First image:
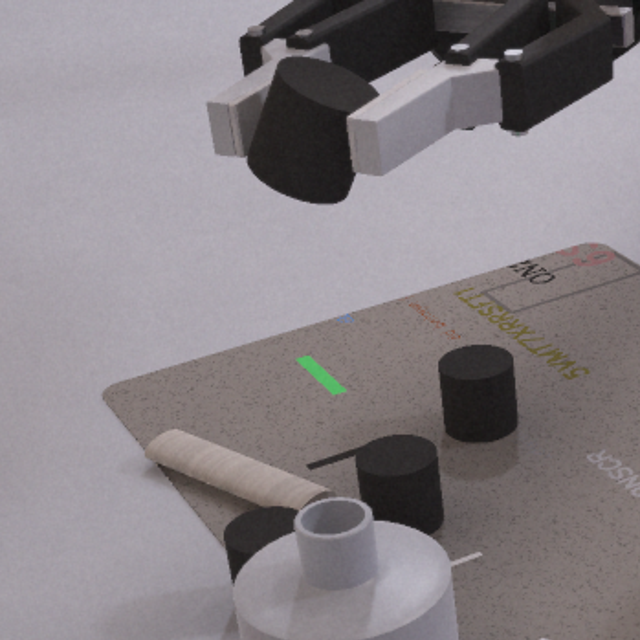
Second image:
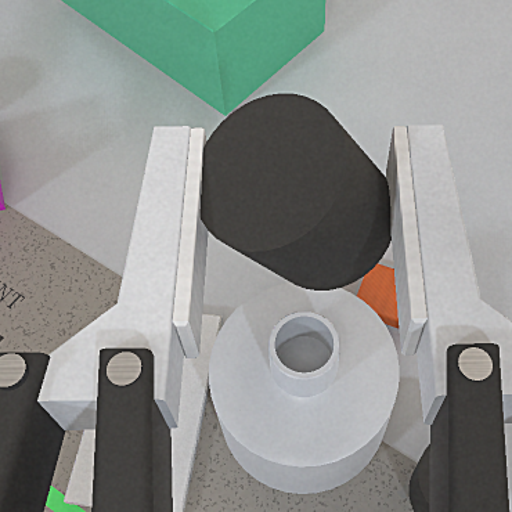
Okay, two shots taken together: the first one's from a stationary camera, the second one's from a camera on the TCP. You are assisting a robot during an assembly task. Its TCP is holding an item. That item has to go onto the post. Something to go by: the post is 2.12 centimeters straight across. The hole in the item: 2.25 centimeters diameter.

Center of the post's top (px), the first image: (332,517)
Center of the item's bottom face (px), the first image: (297,175)
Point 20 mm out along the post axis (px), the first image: (323,452)
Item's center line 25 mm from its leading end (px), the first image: (329,85)
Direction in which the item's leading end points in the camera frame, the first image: [-0.37, 0.75, 0.55]
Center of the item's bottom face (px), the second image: (328,220)
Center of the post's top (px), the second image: (304,343)
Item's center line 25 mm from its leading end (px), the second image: (267,170)
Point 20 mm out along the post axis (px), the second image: (304,316)
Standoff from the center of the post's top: 91 mm
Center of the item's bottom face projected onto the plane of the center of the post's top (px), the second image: (319,383)
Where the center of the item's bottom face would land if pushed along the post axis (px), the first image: (343,492)
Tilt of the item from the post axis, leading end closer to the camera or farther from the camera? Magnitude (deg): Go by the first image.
Farther, 7°
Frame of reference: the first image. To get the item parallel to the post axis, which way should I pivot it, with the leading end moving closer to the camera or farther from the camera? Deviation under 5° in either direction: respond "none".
Closer
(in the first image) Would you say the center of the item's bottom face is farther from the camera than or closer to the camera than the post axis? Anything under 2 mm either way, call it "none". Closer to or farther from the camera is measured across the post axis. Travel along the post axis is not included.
Farther
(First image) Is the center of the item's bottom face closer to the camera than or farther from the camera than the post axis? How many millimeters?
Farther, 12 mm
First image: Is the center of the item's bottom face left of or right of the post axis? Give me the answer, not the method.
Right
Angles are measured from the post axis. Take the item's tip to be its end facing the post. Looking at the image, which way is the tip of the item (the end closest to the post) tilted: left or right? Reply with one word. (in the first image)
left
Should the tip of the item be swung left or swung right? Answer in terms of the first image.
It should be swung right.
